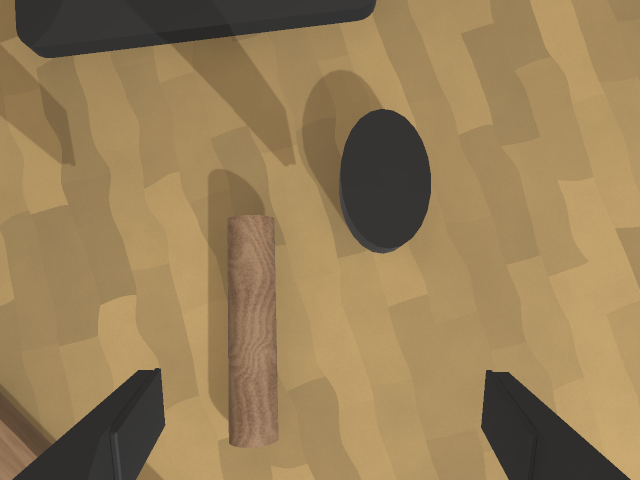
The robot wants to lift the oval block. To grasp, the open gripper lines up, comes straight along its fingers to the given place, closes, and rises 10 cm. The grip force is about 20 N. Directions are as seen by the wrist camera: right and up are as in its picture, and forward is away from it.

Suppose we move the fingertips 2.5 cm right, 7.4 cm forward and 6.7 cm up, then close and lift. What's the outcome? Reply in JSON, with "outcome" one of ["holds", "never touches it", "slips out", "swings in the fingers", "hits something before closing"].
{"outcome": "holds"}
